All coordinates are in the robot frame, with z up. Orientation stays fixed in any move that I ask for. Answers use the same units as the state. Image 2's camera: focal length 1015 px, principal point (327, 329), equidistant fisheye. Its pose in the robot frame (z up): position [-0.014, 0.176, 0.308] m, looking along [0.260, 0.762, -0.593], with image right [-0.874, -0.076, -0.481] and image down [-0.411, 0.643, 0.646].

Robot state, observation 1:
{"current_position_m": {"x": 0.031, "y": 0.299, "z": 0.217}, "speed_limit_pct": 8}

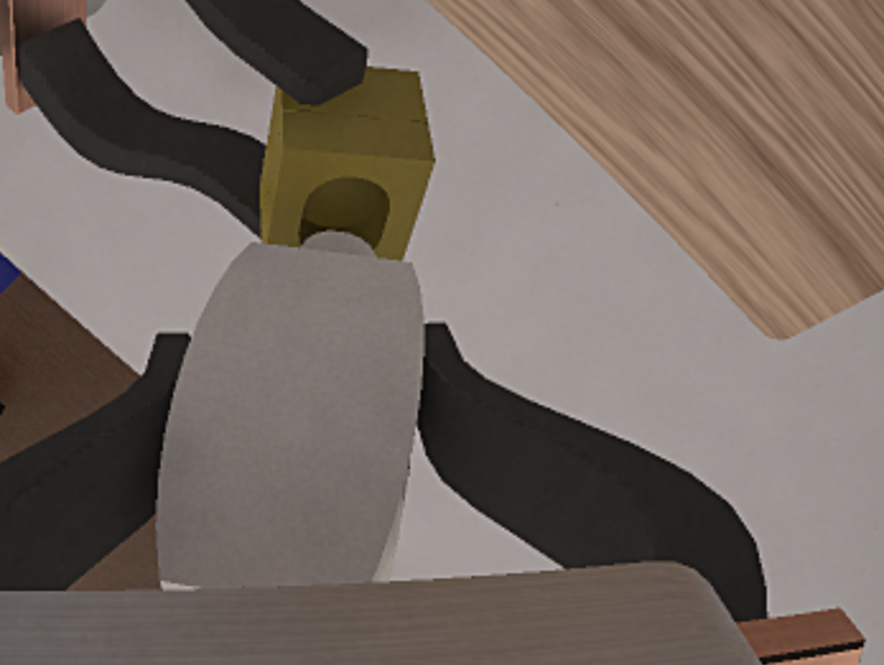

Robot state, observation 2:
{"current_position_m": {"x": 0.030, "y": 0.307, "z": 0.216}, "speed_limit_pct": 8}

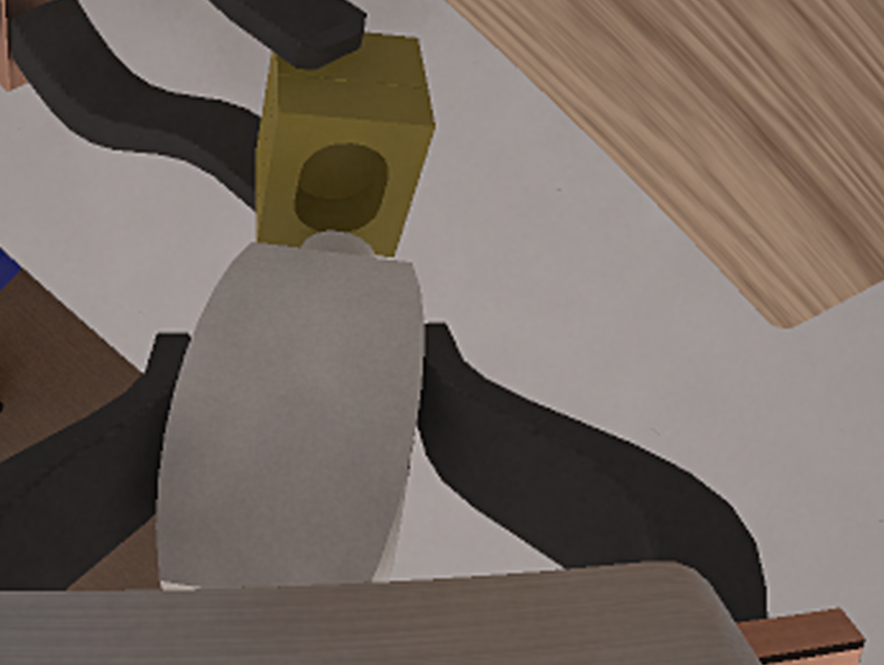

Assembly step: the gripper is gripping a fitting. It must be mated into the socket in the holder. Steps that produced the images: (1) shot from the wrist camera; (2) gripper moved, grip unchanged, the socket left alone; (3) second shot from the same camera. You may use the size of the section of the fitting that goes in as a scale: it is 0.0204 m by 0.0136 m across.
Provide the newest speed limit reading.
8%
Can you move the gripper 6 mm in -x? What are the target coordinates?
{"x": 0.024, "y": 0.307, "z": 0.216}
